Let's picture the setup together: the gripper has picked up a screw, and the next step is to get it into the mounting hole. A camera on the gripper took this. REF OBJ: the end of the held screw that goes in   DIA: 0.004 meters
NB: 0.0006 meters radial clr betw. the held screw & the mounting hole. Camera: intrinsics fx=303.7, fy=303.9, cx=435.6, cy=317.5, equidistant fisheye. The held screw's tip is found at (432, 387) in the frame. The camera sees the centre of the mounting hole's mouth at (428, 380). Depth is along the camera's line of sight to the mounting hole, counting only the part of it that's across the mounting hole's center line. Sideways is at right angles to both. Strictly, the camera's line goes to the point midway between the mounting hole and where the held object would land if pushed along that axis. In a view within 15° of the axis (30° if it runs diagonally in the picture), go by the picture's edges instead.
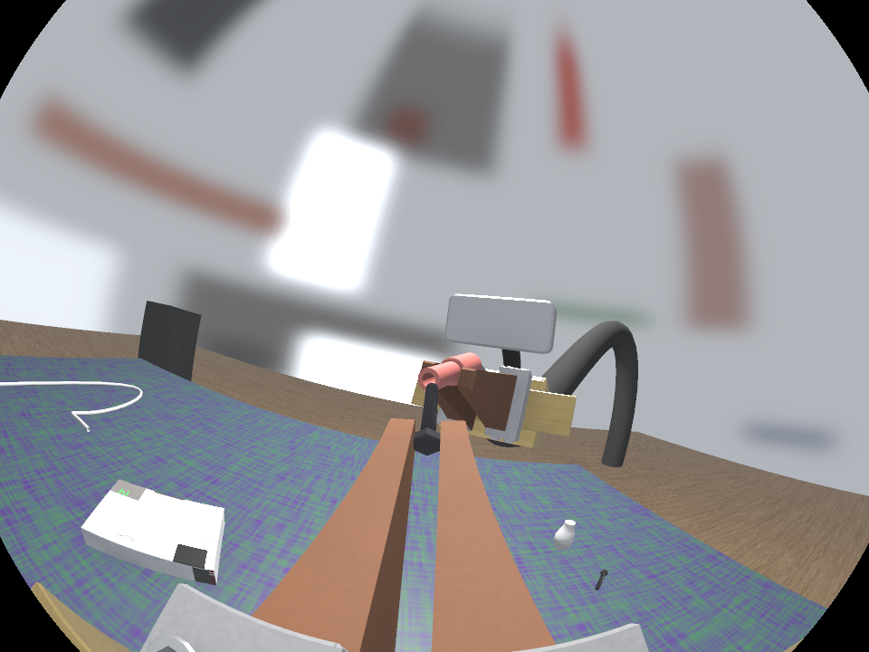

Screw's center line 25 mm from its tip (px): (427, 437)
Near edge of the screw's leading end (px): (437, 385)
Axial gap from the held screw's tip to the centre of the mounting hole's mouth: 0.0075 m
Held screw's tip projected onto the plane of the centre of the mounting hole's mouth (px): (442, 383)
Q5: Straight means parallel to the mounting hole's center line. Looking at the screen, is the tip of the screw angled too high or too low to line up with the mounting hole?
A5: Too high
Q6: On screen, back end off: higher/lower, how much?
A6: Lower, 26°
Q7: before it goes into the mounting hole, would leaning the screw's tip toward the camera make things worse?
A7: no
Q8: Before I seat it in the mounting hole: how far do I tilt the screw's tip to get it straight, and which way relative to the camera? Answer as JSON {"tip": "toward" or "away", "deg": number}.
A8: {"tip": "toward", "deg": 16}
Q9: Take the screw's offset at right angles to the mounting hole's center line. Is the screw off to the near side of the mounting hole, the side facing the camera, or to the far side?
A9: near
